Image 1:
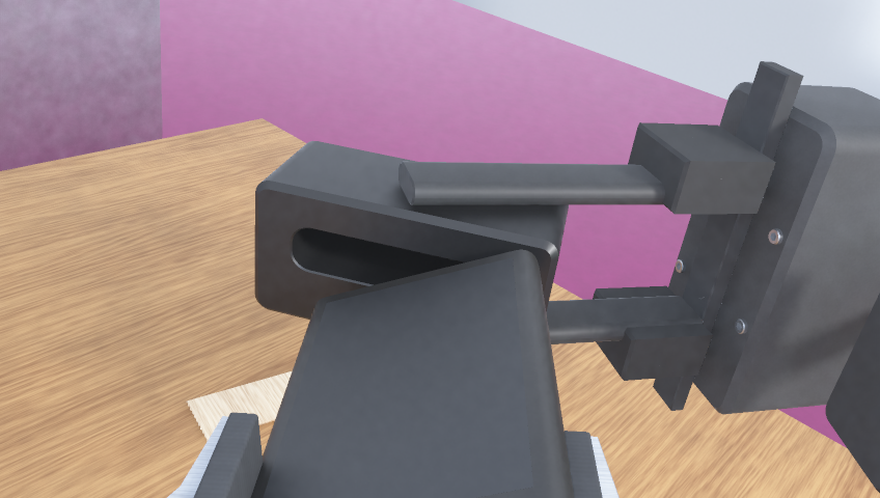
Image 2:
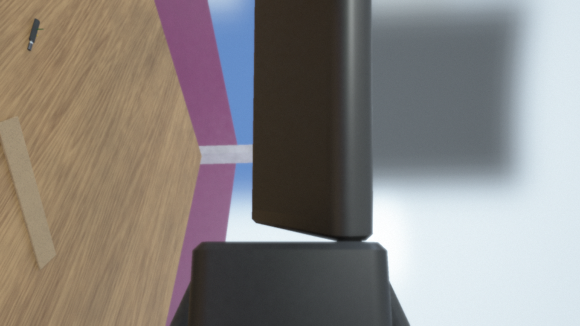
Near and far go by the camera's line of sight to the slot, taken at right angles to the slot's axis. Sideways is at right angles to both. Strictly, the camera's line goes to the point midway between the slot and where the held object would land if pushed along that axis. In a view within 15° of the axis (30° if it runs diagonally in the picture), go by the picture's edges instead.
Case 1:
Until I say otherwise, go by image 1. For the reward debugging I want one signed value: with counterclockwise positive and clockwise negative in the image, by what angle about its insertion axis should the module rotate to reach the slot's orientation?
-24.1°

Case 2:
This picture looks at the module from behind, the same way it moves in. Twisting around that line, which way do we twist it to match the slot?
Clockwise.

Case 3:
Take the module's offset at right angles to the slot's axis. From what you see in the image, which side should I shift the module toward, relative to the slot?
The left

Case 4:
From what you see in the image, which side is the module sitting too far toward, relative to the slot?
The right

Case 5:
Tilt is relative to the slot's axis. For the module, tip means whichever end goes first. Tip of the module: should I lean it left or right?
Right.

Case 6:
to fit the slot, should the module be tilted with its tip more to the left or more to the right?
right

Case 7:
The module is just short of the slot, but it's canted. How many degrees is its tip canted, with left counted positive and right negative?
+10.1°

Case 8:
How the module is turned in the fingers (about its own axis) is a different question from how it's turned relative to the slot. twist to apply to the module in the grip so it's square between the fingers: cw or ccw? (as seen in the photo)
cw
